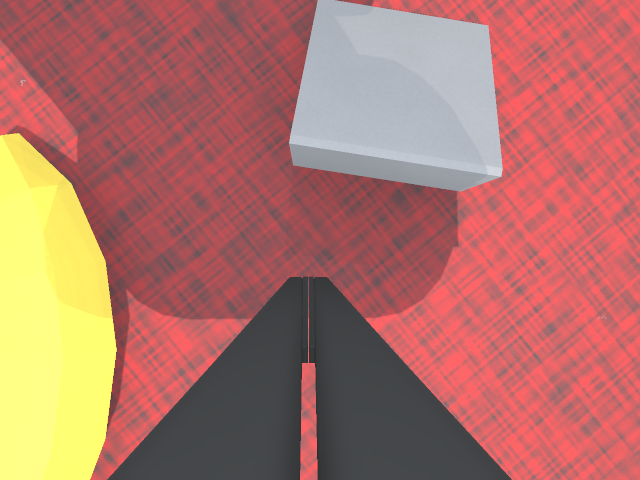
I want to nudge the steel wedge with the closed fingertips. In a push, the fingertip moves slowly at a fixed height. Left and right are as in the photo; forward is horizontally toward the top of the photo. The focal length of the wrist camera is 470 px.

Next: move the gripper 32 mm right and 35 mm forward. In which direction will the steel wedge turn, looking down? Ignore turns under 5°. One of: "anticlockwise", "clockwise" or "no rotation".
anticlockwise

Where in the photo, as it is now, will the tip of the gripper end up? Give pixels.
(432, 147)

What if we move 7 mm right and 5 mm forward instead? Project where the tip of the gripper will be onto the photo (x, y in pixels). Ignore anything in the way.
(336, 264)
